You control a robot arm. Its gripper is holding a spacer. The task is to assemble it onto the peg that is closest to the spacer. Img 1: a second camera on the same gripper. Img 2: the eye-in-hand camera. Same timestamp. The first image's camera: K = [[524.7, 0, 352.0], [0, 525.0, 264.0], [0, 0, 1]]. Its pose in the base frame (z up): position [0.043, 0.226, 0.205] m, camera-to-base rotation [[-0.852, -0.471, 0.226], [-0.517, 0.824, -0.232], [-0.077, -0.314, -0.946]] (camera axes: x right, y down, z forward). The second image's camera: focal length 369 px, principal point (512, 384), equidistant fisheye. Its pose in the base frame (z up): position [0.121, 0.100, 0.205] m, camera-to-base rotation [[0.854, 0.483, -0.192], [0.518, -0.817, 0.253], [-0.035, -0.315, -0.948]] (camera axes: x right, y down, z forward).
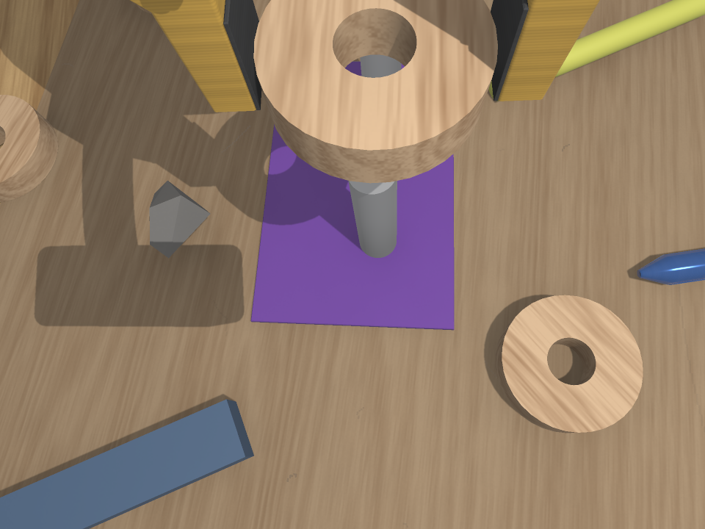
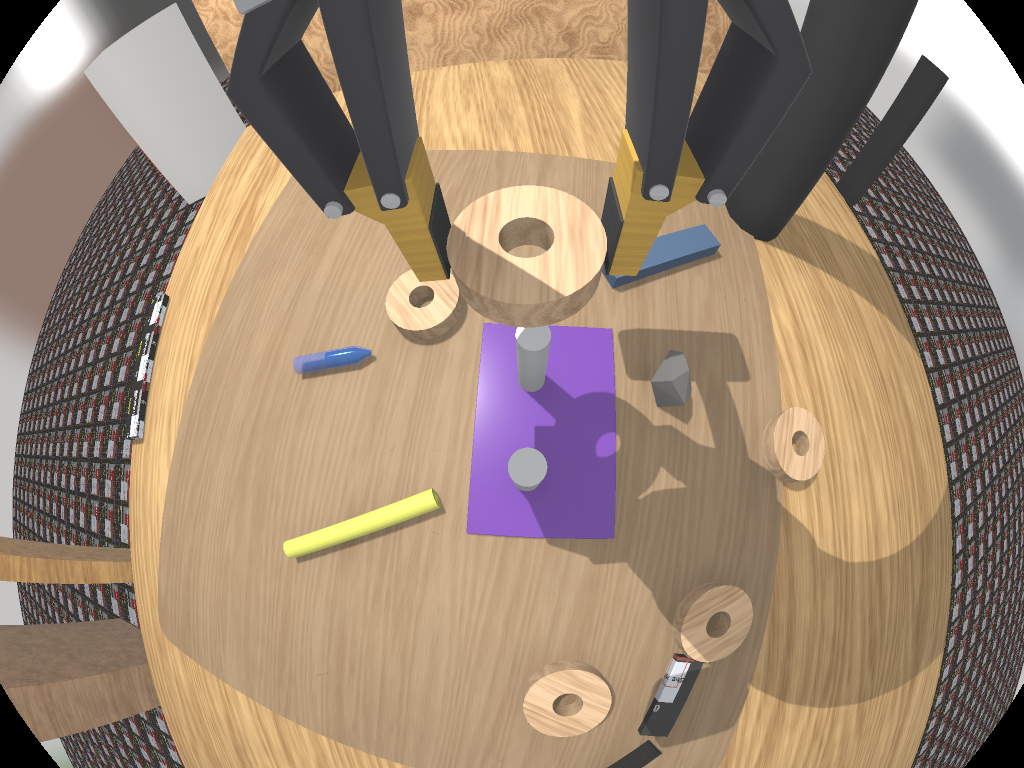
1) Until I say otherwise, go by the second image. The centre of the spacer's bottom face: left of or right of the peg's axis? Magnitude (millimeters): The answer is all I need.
2.6 mm left
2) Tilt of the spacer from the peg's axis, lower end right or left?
Right
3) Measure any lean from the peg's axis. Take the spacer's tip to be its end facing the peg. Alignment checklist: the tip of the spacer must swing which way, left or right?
left
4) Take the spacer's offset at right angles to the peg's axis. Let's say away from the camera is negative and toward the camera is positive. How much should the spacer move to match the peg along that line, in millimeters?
+3.4 mm
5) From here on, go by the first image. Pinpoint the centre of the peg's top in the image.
(372, 171)
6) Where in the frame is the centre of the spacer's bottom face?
(374, 85)
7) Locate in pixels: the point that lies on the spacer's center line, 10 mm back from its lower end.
(374, 54)
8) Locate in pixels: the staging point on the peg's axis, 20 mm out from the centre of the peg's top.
(369, 136)
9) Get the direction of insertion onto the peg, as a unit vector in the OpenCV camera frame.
[0.08, 0.31, 0.95]
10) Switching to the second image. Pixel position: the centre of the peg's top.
(533, 334)
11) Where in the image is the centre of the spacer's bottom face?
(527, 263)
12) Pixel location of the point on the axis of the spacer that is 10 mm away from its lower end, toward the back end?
(526, 244)
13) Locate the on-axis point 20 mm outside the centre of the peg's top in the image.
(534, 311)
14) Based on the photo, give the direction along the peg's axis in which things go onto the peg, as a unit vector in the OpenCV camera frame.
[0.03, 0.32, 0.95]
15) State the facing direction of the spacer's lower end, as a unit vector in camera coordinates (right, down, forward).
[0.07, 0.33, 0.94]
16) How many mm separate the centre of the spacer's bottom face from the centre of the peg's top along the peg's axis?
45.9 mm
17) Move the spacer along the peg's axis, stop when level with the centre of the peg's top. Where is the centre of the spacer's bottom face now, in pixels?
(527, 327)
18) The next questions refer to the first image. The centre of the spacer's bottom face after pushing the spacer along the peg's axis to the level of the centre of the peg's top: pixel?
(380, 181)
